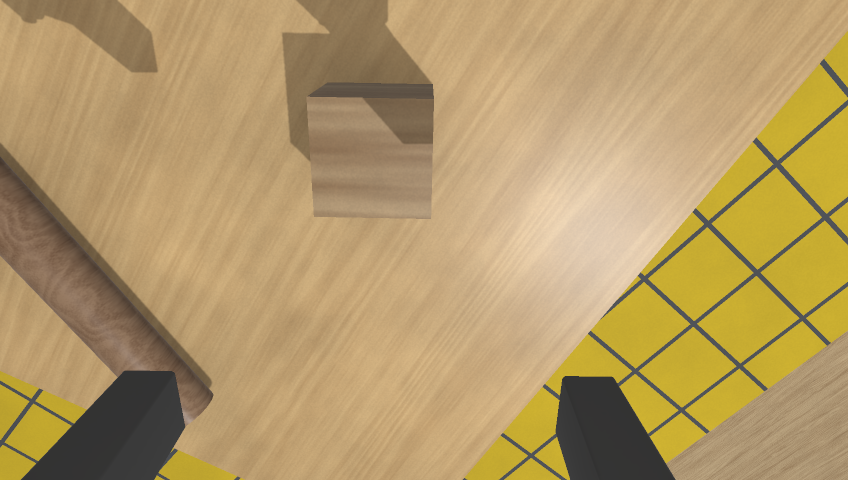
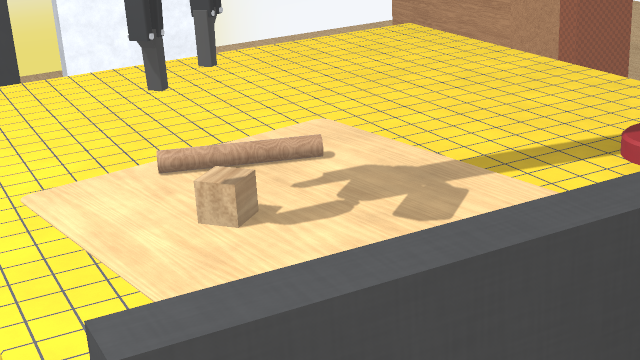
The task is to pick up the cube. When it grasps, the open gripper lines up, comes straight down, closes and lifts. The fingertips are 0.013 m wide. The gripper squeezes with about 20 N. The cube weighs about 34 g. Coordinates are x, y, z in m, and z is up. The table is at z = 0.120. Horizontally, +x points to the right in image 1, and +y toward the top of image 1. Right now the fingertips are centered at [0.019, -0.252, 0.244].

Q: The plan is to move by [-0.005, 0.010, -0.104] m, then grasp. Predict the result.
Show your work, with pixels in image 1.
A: Open fingertips: [282, 188] and [481, 191]
Their height above the table: 0.021 m
Way in: clear.
The fingers overlap it by 0.018 m from their tips.
Width at the pads: 0.038 m
Once gripped, the pads press on it head-on.
Weight: about 34 g
Center of mass: [376, 146], 0.016 m horizontally from the middle of where it's gripped
The pads can hold that.
Answer: It's held firmly, and lifts cleanly.

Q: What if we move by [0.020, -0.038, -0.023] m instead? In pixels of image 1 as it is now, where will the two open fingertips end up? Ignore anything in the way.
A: [324, 464] and [604, 468]

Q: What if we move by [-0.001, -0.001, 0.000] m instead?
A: [173, 406] and [550, 411]

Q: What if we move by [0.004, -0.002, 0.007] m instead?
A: [186, 433] and [587, 438]

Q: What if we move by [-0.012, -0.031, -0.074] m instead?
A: [253, 331] and [466, 333]

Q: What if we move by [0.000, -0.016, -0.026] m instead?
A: [235, 387] and [529, 390]

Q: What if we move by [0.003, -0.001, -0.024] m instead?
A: [237, 336] and [548, 340]
